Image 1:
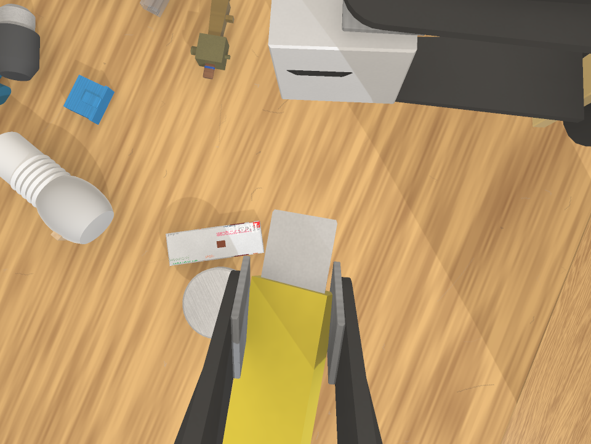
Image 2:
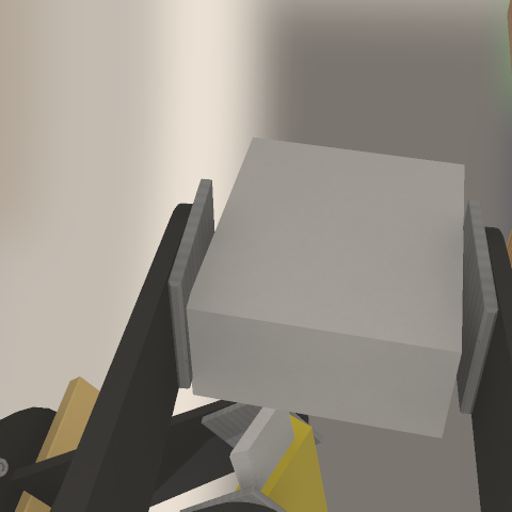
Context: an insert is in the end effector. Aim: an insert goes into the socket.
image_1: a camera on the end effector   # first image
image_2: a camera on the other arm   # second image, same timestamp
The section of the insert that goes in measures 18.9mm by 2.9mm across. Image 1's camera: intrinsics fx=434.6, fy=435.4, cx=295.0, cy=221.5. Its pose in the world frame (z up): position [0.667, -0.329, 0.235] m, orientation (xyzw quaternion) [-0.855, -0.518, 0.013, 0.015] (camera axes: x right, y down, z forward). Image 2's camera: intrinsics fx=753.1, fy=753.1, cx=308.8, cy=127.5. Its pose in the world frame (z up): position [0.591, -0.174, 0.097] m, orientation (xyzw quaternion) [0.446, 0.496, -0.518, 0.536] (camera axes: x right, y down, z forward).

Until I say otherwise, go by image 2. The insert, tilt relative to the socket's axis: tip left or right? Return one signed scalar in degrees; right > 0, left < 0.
-7.1
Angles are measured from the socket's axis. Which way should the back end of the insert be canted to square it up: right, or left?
It should be canted left.
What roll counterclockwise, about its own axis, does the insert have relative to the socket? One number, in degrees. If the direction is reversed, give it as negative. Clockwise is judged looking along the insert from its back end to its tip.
22.5
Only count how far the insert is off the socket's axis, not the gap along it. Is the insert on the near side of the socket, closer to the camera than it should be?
No
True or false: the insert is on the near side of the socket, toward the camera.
False
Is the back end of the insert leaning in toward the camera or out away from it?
away
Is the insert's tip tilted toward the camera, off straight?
Yes.
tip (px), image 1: (306, 214)
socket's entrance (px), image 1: (319, 73)
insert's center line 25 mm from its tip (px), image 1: (289, 308)
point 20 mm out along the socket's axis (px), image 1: (315, 139)
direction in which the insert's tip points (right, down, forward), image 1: [0.18, -0.98, -0.01]
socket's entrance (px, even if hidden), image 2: (320, 285)
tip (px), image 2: (261, 419)
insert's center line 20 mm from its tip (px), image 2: (273, 463)
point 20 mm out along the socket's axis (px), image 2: (316, 358)
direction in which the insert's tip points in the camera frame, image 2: [-0.09, -0.75, -0.66]
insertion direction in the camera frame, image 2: [0.03, -0.81, -0.58]
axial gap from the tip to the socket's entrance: 43.6 mm
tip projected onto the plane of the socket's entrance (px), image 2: (259, 273)
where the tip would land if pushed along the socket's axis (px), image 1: (317, 55)
